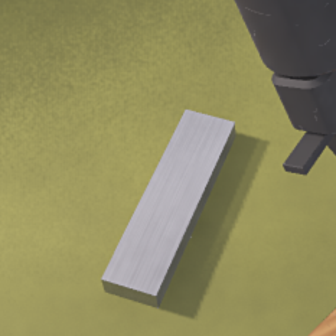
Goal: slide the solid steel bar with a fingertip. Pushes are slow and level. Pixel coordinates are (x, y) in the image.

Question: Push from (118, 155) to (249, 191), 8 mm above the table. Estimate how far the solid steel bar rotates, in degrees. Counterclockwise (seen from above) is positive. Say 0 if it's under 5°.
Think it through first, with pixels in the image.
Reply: In the image, it goes mostly right.
The center of mass is at (172, 203).
The push's line passes above the center of mass.
Pushing right, above the center of mass, turns it clockwise.
Answer: -51
